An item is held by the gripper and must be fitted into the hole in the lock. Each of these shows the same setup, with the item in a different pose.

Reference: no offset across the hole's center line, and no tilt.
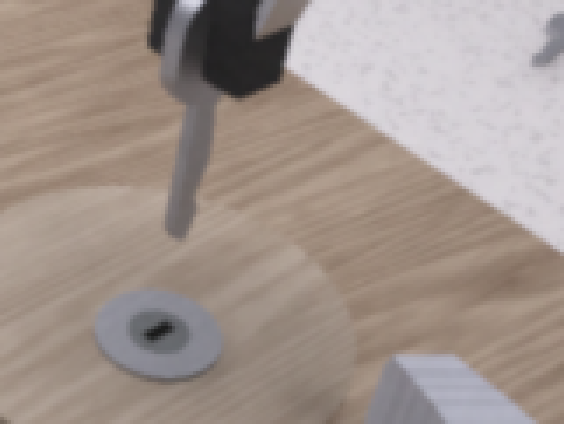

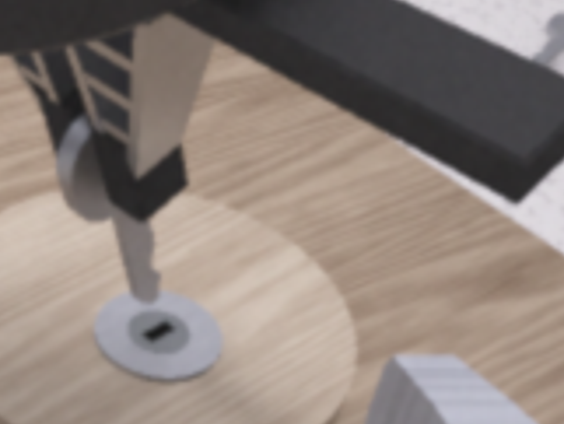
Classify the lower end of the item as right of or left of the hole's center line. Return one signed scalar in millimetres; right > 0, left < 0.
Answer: -2.7

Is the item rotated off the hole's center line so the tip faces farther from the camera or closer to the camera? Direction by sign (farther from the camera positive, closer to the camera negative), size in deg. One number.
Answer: 17

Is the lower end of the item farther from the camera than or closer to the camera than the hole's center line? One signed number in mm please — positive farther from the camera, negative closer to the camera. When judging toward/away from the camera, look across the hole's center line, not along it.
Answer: -4.3

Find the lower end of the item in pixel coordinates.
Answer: (150, 297)

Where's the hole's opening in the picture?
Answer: (158, 331)

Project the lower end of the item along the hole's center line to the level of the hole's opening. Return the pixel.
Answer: (141, 344)

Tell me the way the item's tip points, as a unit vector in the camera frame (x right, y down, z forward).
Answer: [0.23, 0.56, 0.80]

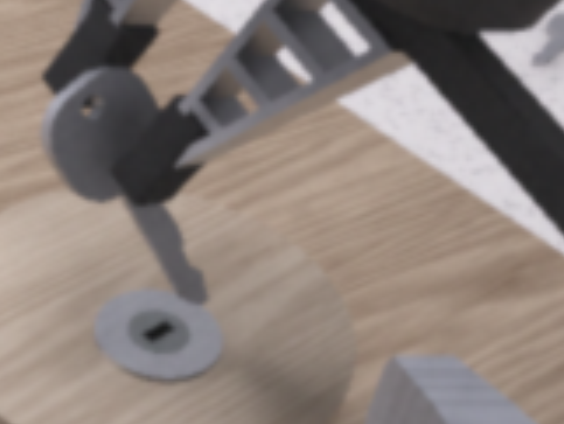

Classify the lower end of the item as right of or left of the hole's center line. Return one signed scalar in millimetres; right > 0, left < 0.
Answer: 6.6

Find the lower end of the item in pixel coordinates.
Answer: (201, 300)

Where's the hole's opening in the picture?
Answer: (158, 331)

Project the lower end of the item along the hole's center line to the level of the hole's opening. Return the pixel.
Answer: (193, 336)

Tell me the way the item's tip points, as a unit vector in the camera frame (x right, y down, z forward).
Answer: [0.50, 0.71, 0.49]

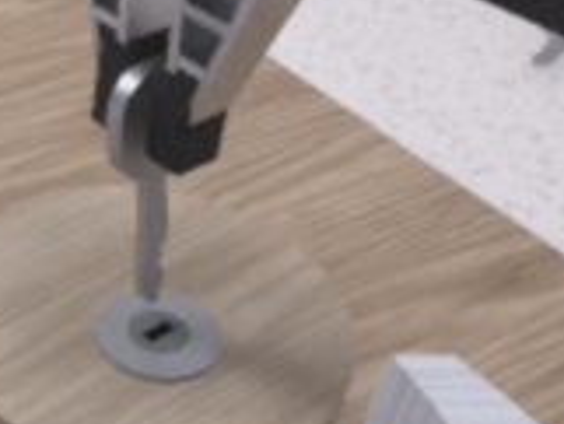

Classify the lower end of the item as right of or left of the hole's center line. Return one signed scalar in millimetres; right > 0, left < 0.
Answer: -2.9

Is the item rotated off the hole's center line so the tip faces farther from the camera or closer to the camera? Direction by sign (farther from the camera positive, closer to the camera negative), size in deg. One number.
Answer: -3

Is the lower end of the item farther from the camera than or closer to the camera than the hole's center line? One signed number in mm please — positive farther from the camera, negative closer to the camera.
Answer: 4.6

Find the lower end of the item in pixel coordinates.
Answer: (149, 299)

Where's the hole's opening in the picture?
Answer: (158, 331)

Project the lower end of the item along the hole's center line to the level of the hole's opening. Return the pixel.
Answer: (146, 313)

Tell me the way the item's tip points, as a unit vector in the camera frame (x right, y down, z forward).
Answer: [0.04, 0.80, 0.60]

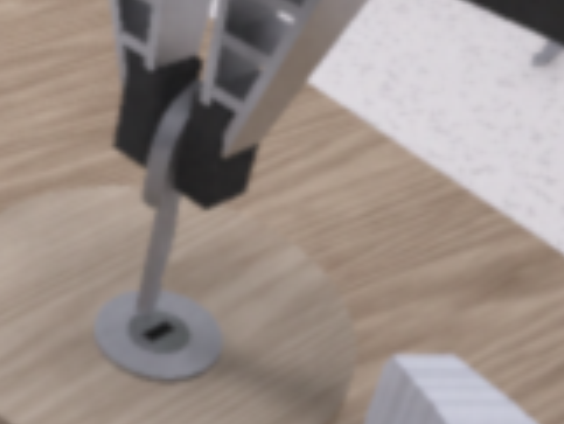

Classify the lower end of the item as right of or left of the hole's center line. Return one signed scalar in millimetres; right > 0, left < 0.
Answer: -3.0

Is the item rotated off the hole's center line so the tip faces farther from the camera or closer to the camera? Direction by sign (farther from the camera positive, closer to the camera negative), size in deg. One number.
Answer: 2

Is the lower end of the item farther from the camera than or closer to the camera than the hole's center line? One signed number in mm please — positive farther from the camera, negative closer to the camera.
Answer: 2.3

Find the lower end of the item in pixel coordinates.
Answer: (145, 313)

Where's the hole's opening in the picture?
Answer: (158, 331)

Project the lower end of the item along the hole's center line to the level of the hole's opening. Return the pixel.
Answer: (144, 320)

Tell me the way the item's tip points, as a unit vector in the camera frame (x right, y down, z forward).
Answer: [-0.07, 0.72, 0.69]
